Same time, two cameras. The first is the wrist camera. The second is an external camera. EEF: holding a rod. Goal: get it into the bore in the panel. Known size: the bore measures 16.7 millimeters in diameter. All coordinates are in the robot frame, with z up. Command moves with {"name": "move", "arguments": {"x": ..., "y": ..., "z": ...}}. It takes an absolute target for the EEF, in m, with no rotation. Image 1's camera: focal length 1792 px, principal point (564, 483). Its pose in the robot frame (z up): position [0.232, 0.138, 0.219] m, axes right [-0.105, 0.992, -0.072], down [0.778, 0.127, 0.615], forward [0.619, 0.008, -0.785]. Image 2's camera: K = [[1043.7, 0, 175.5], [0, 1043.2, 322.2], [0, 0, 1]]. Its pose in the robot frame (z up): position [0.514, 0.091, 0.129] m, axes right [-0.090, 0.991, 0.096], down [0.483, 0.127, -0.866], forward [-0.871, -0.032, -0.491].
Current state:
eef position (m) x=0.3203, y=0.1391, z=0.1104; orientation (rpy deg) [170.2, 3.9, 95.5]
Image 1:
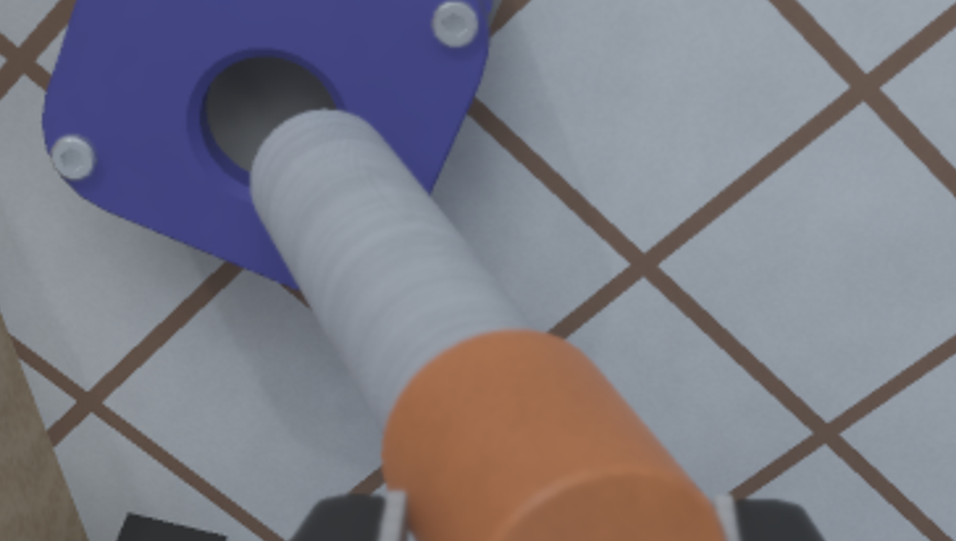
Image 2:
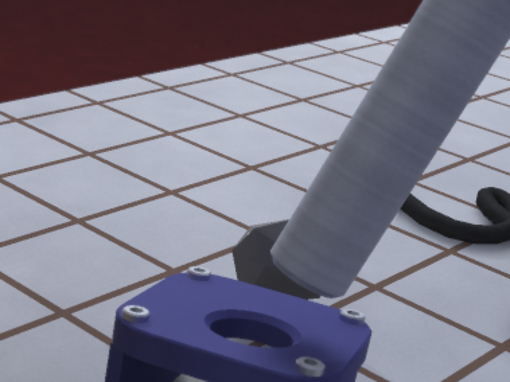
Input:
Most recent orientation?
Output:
[170.2, 3.9, 95.5]
